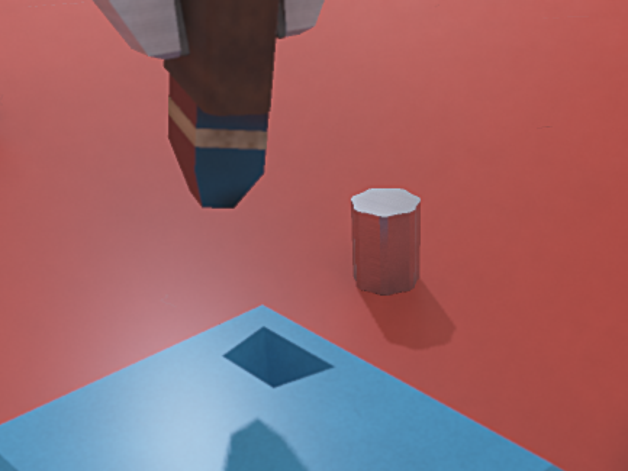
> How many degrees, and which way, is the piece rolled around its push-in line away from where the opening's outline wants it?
17° clockwise.
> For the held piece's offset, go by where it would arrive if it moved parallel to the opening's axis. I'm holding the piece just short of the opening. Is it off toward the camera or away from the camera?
It's off away from the camera.
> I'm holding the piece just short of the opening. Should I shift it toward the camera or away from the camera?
I should shift it toward the camera.
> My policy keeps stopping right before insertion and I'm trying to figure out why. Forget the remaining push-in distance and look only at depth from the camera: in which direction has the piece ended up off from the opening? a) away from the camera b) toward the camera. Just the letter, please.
a
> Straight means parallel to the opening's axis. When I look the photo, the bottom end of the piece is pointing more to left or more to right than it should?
left
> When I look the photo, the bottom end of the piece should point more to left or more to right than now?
right
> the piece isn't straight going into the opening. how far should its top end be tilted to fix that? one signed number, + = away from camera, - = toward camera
+3°
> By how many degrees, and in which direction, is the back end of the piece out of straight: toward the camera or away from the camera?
3°, toward the camera
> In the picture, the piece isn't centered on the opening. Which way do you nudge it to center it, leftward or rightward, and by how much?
Rightward, 8 mm
